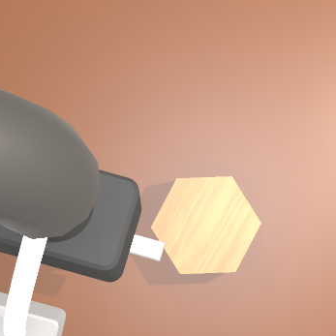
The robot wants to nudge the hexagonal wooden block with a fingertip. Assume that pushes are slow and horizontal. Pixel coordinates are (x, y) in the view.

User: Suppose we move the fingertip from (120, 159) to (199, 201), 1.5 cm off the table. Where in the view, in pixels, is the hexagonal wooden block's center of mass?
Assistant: (206, 224)

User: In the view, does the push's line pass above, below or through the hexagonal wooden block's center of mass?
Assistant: Above it

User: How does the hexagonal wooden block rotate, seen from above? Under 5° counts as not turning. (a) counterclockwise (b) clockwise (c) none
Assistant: b
